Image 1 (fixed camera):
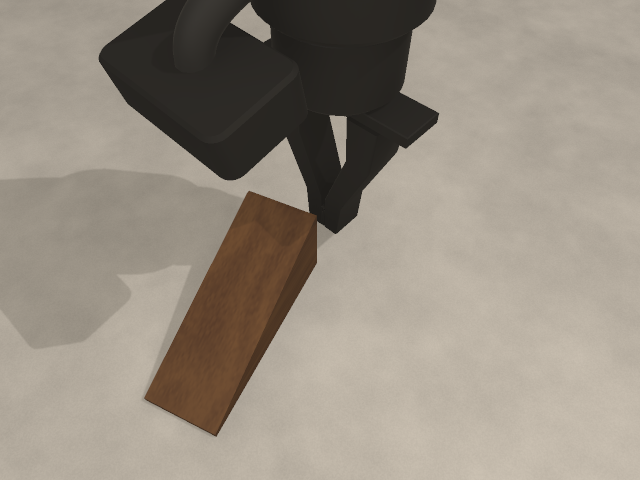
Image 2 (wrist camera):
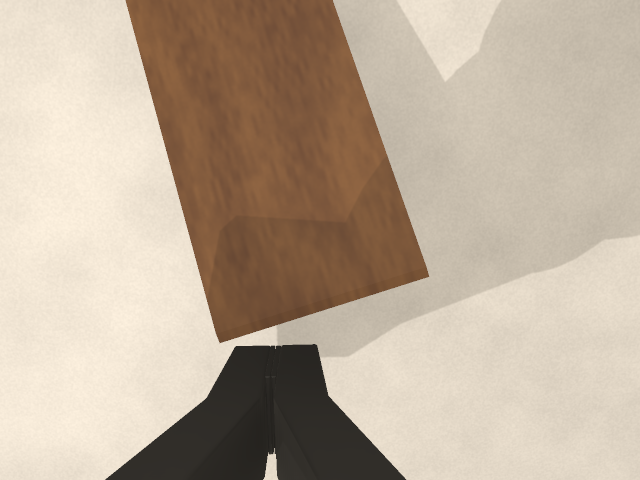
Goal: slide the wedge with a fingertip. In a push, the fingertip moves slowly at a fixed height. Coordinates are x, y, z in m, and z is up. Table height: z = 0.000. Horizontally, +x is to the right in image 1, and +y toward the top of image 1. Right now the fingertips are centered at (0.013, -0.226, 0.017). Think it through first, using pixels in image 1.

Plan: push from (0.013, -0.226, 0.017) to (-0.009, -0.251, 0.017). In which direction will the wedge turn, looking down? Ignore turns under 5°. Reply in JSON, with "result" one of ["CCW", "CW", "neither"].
Center of mass: (251, 288)
Path: (333, 215) to (293, 249)
The line of the push goes through the center of mass.
That leaves almost no lever to turn it.
Answer: {"result": "neither"}
